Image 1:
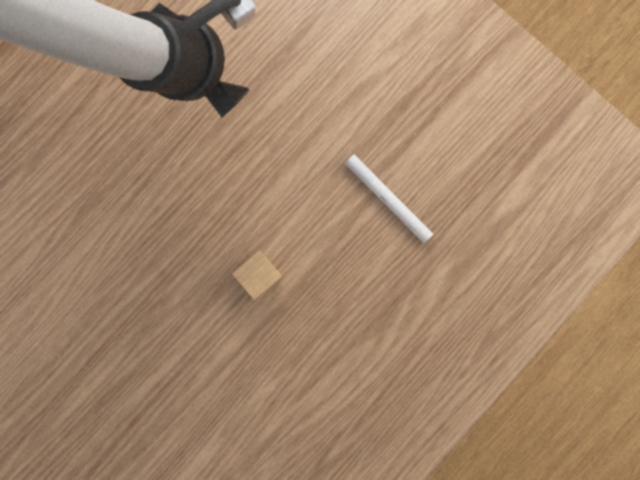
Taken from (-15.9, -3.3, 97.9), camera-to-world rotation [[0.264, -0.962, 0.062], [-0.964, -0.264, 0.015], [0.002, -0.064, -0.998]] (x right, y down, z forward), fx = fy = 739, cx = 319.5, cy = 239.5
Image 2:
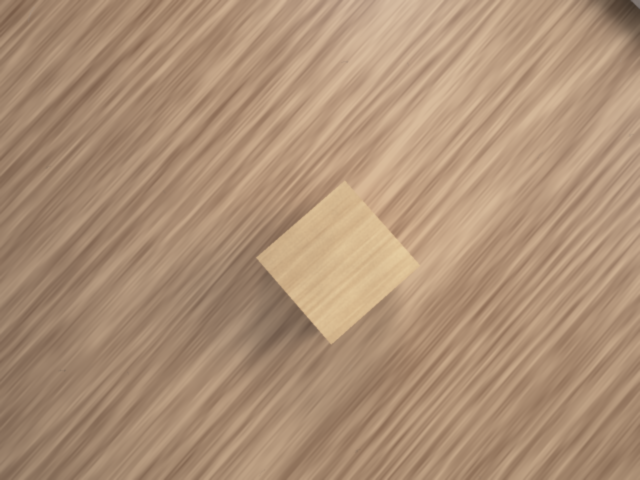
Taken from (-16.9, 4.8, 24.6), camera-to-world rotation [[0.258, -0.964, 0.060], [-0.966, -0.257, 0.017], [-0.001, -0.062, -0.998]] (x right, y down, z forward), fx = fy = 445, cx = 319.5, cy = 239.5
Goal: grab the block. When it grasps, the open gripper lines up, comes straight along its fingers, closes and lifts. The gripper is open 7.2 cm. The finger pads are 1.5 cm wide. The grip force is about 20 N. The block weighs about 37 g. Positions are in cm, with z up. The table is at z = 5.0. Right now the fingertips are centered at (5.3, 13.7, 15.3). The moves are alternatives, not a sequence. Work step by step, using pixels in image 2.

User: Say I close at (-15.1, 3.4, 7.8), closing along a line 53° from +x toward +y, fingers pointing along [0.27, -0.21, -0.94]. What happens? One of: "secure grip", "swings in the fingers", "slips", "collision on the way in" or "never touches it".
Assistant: Open fingertips: (311, 158) and (428, 307)
Their height above the table: 2.8 cm
Way in: clear.
The fingers overlap it by 1.0 cm from their tips.
Width at the pads: 4.1 cm
Once gripped, the pads press on it head-on.
Weight: about 37 g
Center of mass: (336, 262)
The pads can hold that.
Answer: secure grip

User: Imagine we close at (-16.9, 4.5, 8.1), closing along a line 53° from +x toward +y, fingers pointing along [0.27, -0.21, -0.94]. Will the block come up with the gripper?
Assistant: Open fingertips: (270, 193) and (390, 348)
Their height above the table: 3.1 cm
Way in: clear.
The fingers overlap it by 0.6 cm from their tips.
Width at the pads: 4.1 cm
Once gripped, the pads press on it head-on.
Weight: about 37 g
Center of mass: (336, 262)
The pads can hold that.
Answer: Yes.

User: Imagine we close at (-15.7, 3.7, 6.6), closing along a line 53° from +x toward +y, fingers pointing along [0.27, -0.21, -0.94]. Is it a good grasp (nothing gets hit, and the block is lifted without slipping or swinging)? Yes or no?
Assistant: Open fingertips: (300, 177) and (409, 317)
Their height above the table: 1.6 cm
Way in: clear.
The fingers overlap it by 2.3 cm from their tips.
Width at the pads: 4.2 cm
Once gripped, the pads press on it head-on.
Weight: about 37 g
Center of mass: (336, 262)
The pads can hold that.
Answer: Yes

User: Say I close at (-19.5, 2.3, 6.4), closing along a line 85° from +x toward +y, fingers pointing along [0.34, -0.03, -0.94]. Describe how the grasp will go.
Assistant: Open fingertips: (279, 315) and (447, 377)
Their height above the table: 1.4 cm
Way in: clear.
The fingers overlap it by 1.9 cm from their tips.
They only catch its edge, so the first finger pushes it aside.
Answer: A finger catches its edge, and pushes it aside.

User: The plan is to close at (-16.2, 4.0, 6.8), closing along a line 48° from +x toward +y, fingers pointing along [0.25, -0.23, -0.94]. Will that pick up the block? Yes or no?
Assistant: Open fingertips: (296, 181) and (393, 332)
Their height above the table: 1.8 cm
Way in: clear.
The fingers overlap it by 2.1 cm from their tips.
Width at the pads: 4.4 cm
Once gripped, the pads press on it about 5° from head-on.
Weight: about 37 g
Center of mass: (336, 262)
The pads can hold that.
Answer: Yes

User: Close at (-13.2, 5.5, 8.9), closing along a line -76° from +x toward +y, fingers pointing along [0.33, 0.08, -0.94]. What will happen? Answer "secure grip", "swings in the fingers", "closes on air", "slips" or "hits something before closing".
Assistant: Open fingertips: (229, 161) and (430, 165)
Their height above the table: 3.9 cm
Way in: clear.
Between the pads: nothing. They close 0.2 cm short of it.
Answer: closes on air
